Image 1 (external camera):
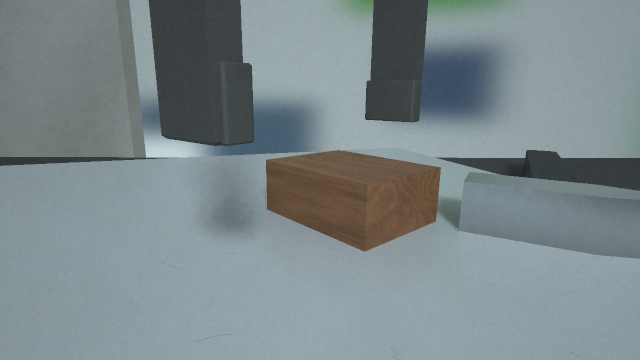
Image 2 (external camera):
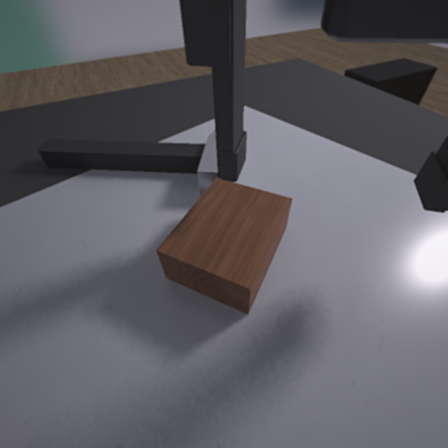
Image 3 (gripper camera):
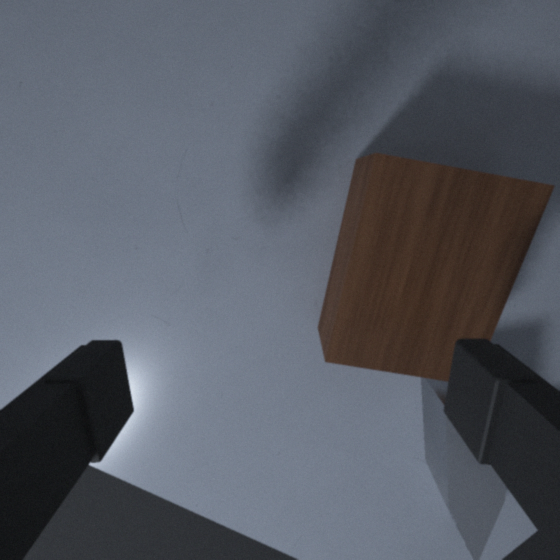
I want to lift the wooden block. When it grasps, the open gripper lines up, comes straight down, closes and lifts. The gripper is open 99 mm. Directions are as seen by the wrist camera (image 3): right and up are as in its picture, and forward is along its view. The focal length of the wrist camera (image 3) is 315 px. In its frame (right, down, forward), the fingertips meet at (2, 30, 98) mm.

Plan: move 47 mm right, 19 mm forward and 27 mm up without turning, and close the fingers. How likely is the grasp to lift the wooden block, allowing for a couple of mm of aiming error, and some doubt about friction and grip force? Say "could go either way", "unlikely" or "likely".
could go either way

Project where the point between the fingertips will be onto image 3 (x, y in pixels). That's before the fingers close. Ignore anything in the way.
(412, 289)

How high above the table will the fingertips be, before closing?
28 mm
